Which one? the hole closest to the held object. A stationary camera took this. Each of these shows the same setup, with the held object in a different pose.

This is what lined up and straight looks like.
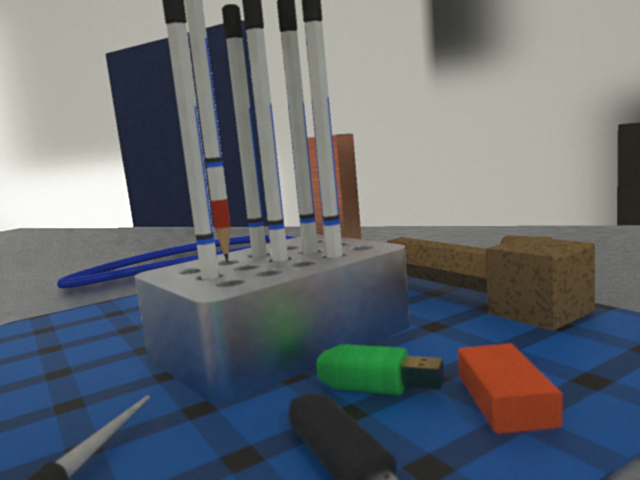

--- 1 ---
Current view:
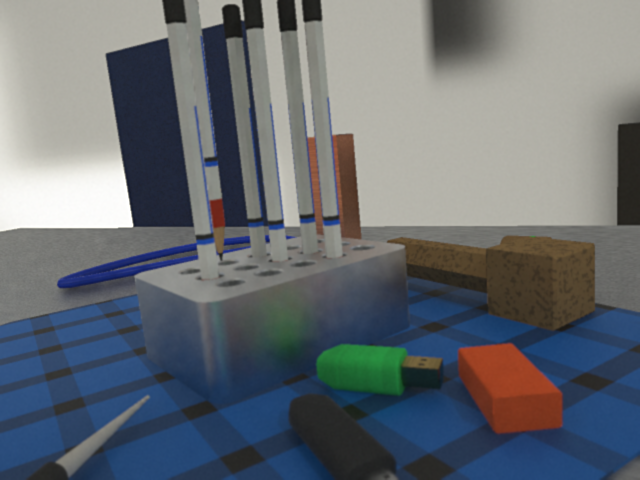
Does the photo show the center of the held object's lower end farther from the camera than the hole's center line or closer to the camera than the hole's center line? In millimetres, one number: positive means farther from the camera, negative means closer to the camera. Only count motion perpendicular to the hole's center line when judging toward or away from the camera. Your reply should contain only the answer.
+1.4
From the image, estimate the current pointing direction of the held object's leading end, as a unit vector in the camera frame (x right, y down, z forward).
[0.08, 0.97, 0.21]

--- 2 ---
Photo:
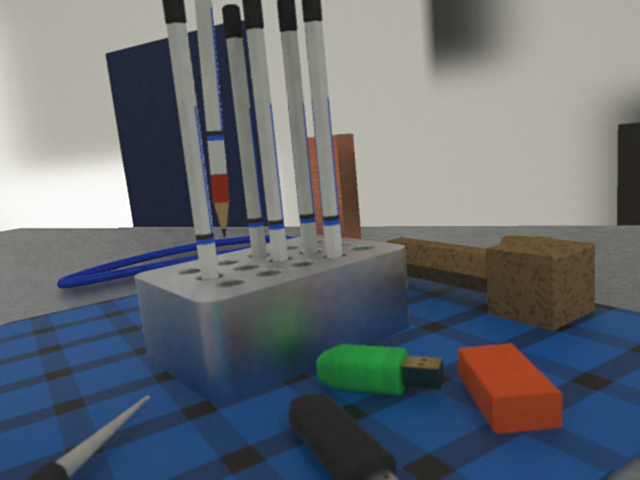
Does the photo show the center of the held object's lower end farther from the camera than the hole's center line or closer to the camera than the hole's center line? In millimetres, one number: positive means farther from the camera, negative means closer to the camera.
+0.4
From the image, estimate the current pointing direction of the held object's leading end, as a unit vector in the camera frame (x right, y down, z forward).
[0.05, 0.98, 0.20]

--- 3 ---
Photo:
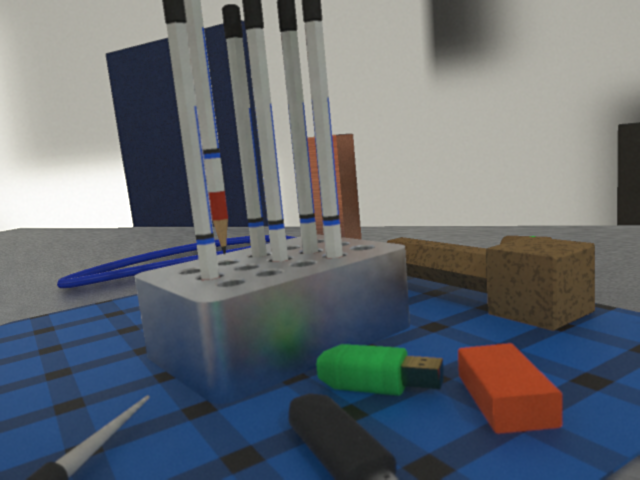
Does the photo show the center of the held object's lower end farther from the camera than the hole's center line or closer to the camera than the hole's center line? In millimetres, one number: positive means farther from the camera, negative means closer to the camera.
-1.1
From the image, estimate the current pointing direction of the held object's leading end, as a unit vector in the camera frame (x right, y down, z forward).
[0.09, 0.98, 0.18]

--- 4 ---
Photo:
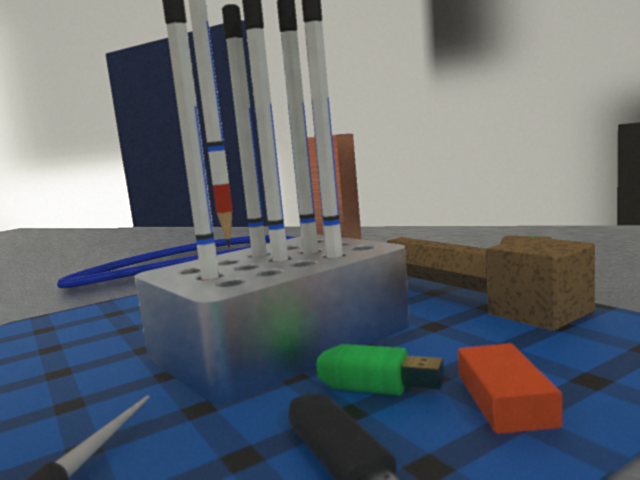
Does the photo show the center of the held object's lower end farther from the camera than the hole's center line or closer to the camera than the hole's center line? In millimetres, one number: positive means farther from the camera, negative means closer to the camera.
-0.5
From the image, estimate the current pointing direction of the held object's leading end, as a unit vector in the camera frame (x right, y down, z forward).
[0.10, 0.98, 0.16]

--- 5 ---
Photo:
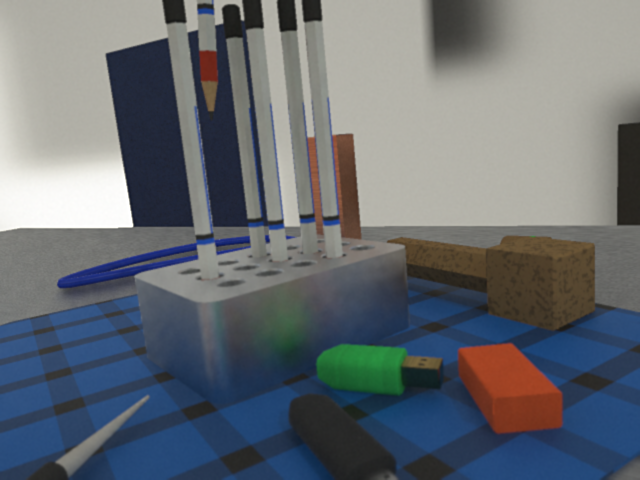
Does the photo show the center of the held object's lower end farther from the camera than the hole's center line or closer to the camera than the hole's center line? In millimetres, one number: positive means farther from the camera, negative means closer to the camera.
+2.6
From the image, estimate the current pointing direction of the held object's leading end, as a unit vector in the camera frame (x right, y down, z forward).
[0.01, 0.98, 0.20]

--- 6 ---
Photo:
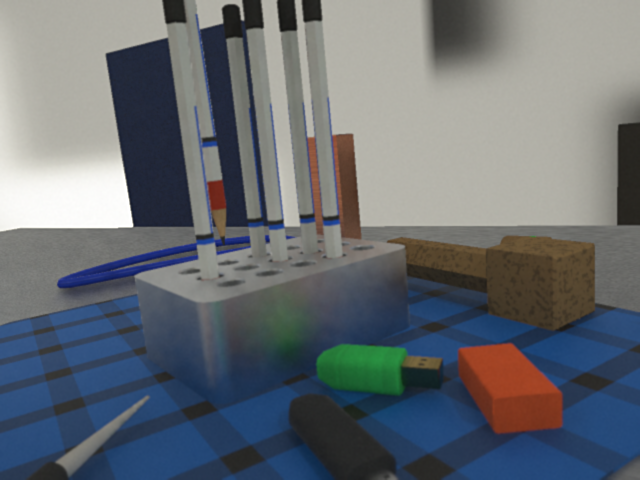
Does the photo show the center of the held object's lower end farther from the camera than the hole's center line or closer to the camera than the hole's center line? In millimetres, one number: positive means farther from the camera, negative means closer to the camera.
-3.8
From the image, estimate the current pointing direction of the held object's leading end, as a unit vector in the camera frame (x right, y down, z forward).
[0.12, 0.98, 0.17]
